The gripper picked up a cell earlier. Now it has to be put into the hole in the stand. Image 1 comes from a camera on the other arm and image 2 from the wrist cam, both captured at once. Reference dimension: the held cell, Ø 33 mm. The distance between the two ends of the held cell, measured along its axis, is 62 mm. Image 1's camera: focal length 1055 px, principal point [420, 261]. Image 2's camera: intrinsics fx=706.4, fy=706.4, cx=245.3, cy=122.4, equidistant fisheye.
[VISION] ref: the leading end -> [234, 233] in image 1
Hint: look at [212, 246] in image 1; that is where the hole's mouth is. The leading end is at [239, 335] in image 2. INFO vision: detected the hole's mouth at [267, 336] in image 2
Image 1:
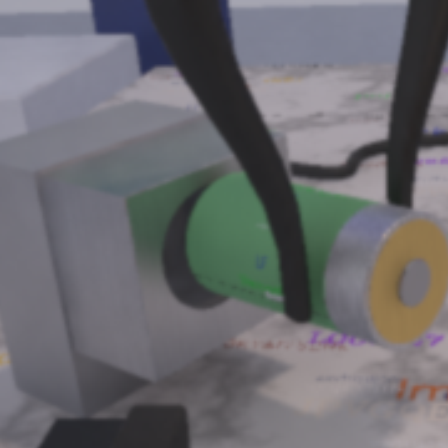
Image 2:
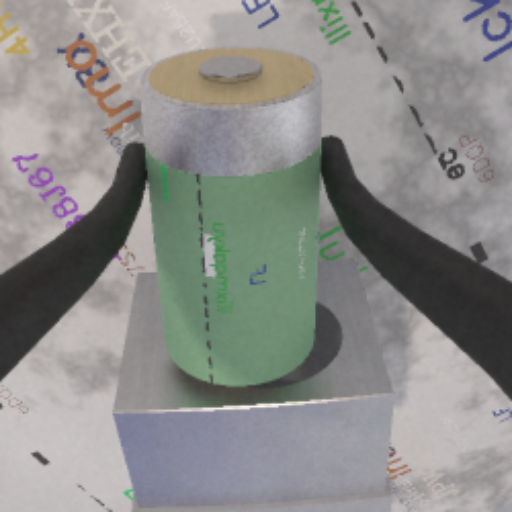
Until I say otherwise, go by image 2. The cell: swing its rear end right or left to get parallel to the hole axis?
Left

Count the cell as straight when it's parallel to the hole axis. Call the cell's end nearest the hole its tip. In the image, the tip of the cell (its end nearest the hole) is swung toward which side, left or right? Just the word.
left

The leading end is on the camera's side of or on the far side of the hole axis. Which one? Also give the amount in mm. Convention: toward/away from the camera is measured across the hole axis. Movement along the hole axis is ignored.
2.1 mm to the camera's side

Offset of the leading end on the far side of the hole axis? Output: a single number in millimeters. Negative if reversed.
-2.1
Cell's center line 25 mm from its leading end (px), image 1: [301, 251]
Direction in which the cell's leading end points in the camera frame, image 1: [-0.78, -0.20, 0.59]
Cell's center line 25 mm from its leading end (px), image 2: [236, 241]
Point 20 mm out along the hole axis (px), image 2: [262, 263]
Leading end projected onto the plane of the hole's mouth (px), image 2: [240, 344]
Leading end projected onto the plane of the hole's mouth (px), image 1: [227, 231]

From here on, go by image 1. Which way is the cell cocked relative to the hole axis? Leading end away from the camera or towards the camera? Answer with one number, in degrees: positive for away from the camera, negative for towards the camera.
+3

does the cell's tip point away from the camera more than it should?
yes
